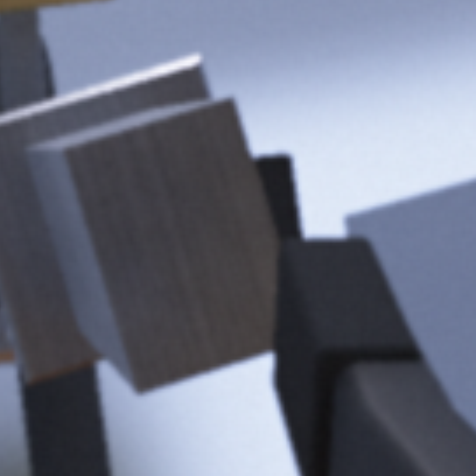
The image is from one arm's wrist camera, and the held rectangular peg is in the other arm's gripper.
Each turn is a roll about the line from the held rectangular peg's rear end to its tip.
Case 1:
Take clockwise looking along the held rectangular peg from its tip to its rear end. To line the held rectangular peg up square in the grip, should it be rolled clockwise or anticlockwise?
Clockwise

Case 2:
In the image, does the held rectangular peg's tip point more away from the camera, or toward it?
Toward
